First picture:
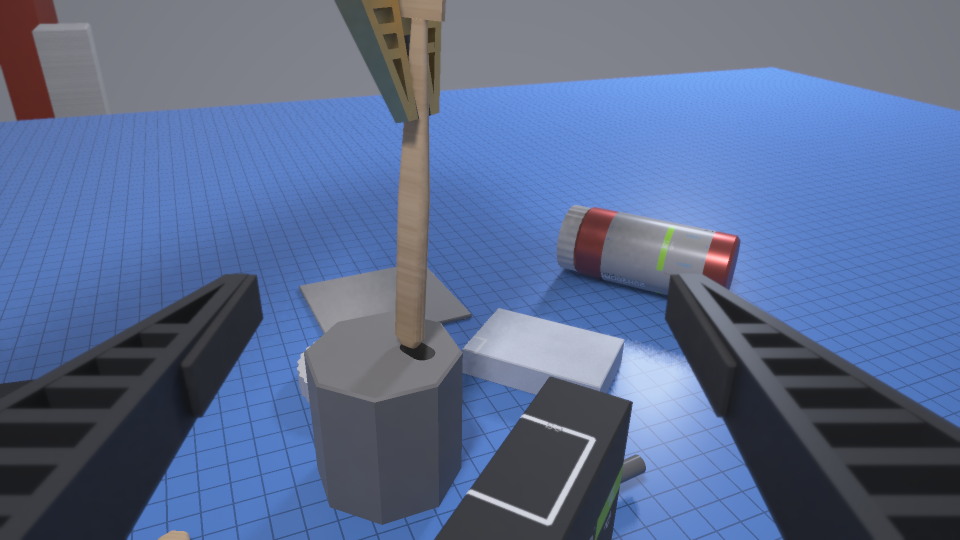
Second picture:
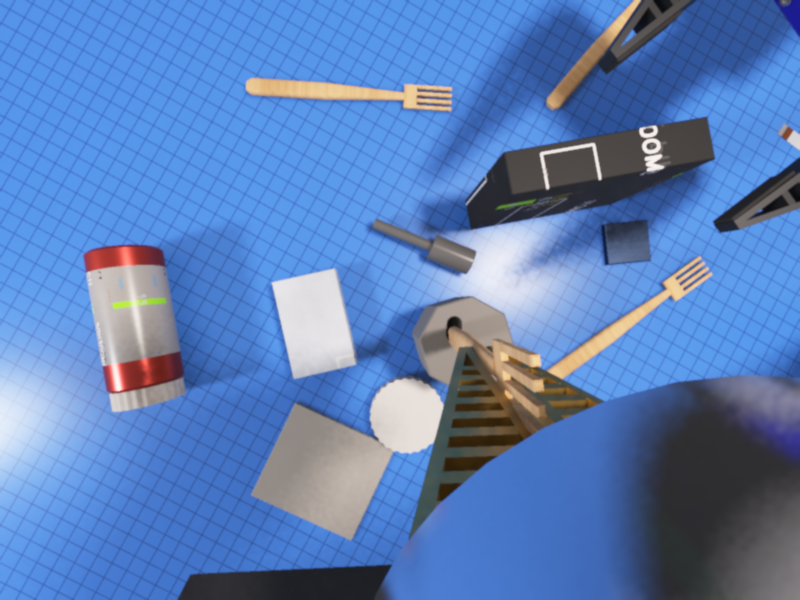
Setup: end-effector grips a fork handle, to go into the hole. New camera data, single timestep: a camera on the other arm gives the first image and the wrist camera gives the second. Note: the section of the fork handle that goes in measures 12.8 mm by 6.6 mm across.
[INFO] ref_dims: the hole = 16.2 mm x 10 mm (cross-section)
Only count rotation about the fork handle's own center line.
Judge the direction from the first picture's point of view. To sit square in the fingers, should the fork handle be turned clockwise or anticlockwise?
Clockwise
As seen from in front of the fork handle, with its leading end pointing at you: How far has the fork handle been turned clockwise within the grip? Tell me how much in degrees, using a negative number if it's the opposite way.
5
